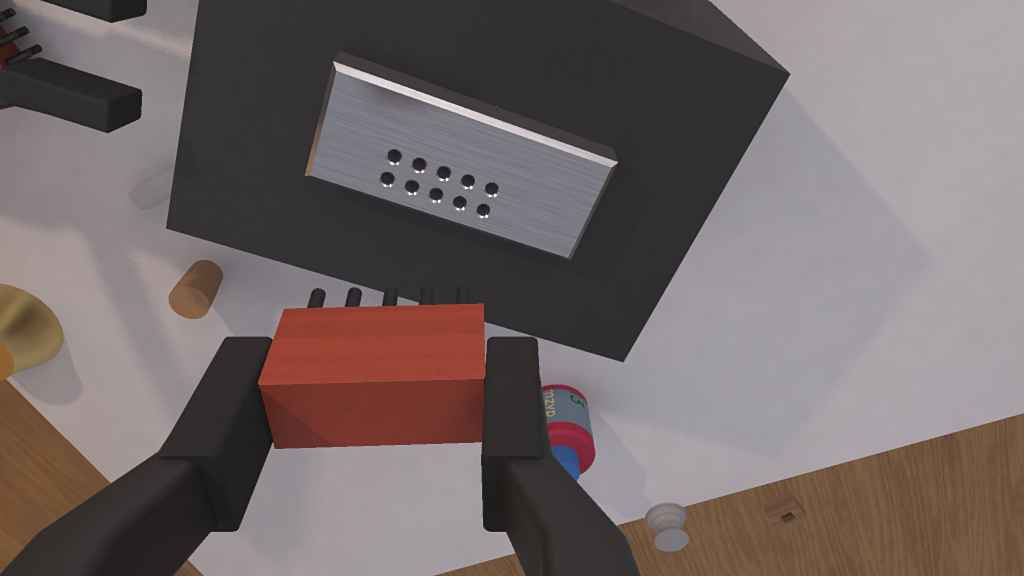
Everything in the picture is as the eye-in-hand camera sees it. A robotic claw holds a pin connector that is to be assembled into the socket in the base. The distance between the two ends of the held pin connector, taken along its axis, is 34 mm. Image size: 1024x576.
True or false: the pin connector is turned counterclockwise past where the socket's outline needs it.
True

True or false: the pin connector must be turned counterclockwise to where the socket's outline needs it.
False

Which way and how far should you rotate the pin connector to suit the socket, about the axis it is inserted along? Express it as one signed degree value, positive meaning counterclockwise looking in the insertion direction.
-21°

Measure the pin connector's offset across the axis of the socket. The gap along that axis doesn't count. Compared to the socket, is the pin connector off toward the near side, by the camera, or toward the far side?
Toward the near side, 4.3 mm.

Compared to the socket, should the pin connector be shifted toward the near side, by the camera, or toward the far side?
Toward the far side, 4.3 mm.

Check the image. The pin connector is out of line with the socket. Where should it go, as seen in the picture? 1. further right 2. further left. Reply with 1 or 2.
1

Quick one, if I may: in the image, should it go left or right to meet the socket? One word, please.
right

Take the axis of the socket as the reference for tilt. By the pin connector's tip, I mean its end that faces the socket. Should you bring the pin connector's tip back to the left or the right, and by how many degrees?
The right, 2°

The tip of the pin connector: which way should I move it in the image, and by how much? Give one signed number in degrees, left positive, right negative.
-2°
